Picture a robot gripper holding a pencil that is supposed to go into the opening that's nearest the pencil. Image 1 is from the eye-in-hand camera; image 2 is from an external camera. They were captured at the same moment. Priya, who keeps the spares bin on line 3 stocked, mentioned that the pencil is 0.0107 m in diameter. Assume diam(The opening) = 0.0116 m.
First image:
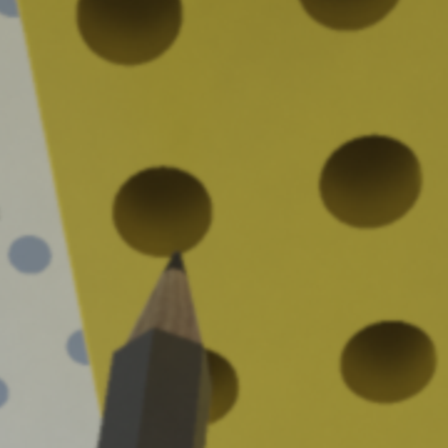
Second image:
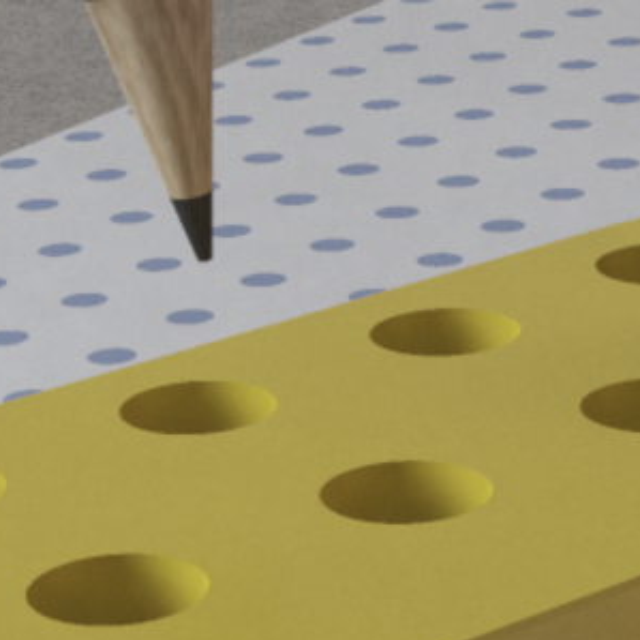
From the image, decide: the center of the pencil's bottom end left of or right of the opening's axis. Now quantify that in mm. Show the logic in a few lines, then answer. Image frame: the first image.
Leading end at (177, 255), opening at (162, 212)
Gap along the axis ≈ 11.5 mm
Pushed straight in, it lands at (177, 208)
Its miss has a component of 14.9 px right
Scale that way ≈ 8.78 px/mm
Offset = 14.9 / 8.78 = 1.7 mm
Final answer: right, 1.7 mm

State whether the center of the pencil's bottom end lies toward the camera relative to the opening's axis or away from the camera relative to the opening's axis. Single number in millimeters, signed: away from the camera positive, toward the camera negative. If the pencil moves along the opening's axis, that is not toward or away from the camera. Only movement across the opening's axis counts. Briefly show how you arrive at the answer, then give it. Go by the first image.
The first image: leading end at (177, 255), opening at (162, 212)
The second image: leading end at (205, 259), opening at (197, 407)
Let g be the gap along the axis, d the offset away from the first image's camera, and s the offset to the right in the first image
s ≈ 1.7 mm
In the first image it looks 4.5 mm out along the axis: 0.44 g + 0.9 d - 0.01 s = 4.5
In the second image it looks 10.4 mm out along the axis: 0.94 g - 0.15 d - 0.3 s = 10.4
Solving: g = 11.5 mm, d = -0.6 mm
Final answer: -0.6

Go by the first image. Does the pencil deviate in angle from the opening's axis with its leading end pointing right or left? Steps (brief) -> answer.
Leading end at (177, 255)
30 mm back along its center line: (153, 431)
If it were straight, that would be at (176, 401)
The difference has a component of 22.2 px left
At about 10.5 px/mm, that's 22.2 / 10.5 = 2.1 mm
Its tail end leans asin(2.1 / 30) = 4° that way, so its leading end points right
Final answer: right

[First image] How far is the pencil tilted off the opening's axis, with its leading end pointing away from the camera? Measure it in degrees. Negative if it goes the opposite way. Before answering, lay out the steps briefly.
If it were straight, the pencil would be seen about 27° from end-on
It's seen about 34° from end-on
Its tail end leans 34 - 27 = 7° away from the camera, so its leading end points toward the camera
Final answer: -7
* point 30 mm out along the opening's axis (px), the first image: (159, 344)
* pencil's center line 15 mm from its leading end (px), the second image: (162, 54)
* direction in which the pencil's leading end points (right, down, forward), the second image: [0.21, 0.90, 0.38]
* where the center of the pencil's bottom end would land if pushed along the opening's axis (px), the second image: (214, 412)
